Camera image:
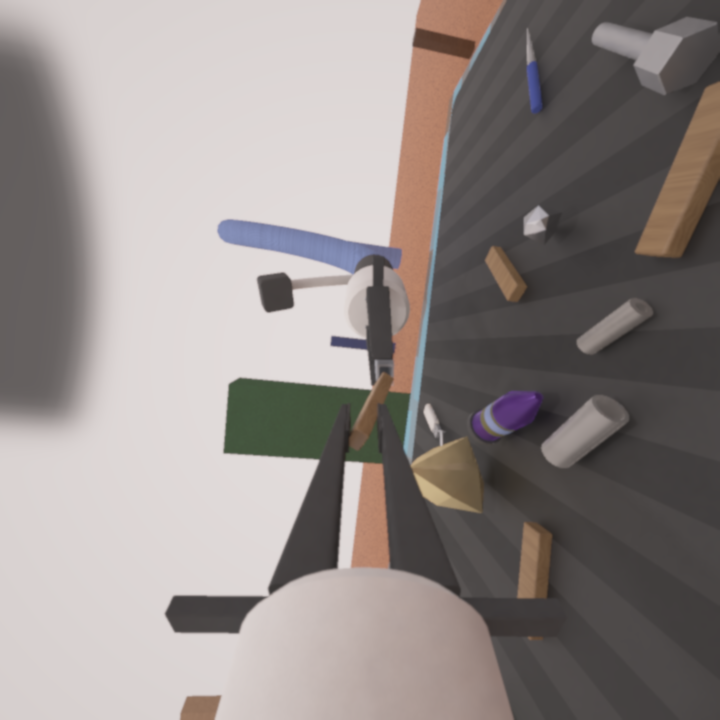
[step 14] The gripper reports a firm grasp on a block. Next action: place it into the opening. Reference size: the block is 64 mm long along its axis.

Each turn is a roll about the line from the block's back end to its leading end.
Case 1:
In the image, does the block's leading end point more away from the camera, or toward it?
Away
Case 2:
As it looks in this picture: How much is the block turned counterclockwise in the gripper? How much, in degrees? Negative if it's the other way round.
-27
